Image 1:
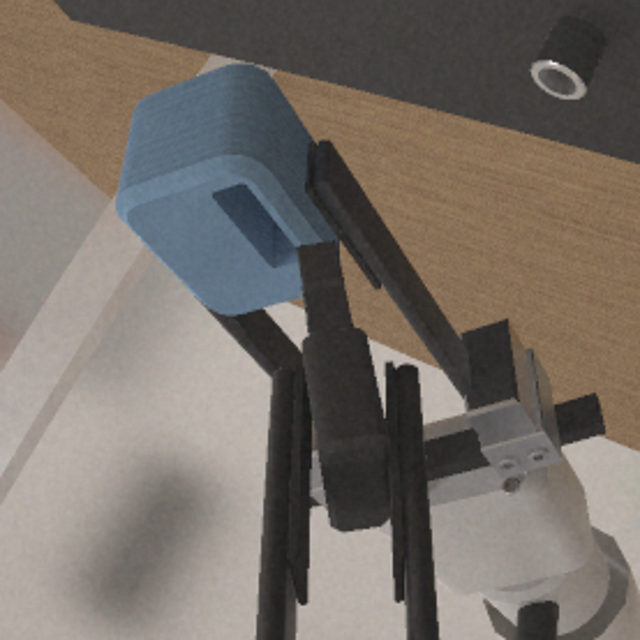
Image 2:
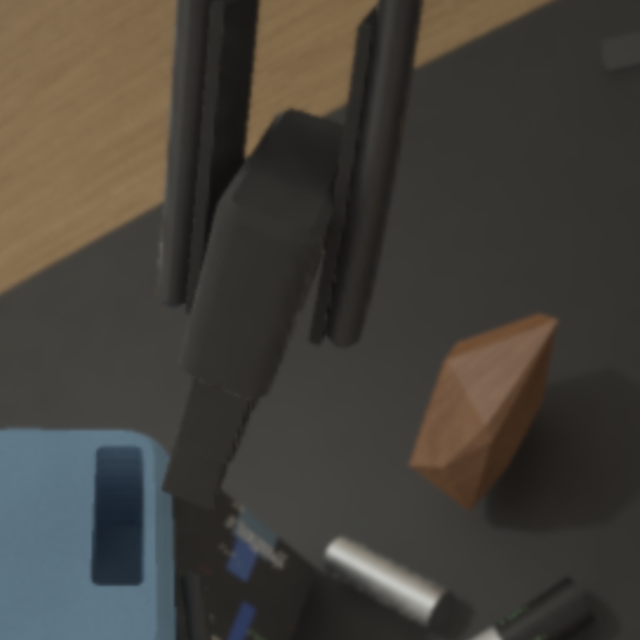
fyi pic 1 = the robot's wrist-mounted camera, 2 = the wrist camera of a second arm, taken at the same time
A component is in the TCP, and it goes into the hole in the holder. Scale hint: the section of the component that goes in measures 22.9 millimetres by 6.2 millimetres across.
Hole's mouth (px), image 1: (259, 228)
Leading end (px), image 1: (320, 286)
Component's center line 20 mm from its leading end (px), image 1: (339, 386)
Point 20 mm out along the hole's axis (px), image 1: (255, 322)
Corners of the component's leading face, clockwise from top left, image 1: (296, 246), (335, 240), (342, 322), (307, 328)
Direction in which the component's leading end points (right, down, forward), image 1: [-0.17, -0.66, 0.73]
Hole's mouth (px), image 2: (118, 511)
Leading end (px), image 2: (212, 442)
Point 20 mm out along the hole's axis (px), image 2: (119, 406)
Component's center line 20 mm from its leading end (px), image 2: (254, 310)
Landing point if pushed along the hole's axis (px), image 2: (203, 520)
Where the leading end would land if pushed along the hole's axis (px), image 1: (319, 214)
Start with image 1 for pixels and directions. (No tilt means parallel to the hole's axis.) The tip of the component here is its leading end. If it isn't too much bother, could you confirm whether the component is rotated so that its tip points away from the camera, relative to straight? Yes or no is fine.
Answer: Yes
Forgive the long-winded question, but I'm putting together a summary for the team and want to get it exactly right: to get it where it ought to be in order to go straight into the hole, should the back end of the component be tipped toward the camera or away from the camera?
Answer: Away
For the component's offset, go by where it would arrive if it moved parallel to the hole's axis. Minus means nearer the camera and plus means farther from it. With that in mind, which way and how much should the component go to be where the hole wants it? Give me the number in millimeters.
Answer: +4 mm
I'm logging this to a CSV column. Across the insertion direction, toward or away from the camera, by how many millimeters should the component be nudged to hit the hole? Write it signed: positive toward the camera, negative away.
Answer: -4
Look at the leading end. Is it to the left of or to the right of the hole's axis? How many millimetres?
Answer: 11 mm right
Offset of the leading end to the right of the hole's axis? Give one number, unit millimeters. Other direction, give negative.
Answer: +11
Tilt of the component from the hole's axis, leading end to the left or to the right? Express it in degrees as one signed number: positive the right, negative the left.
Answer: -7
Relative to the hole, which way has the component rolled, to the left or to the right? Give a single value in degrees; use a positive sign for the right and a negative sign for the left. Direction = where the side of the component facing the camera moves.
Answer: +21
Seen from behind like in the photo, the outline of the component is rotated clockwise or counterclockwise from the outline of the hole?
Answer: clockwise
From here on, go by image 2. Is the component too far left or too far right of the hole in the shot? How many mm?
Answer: Right, 11 mm
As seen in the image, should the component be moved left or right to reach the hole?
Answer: Left
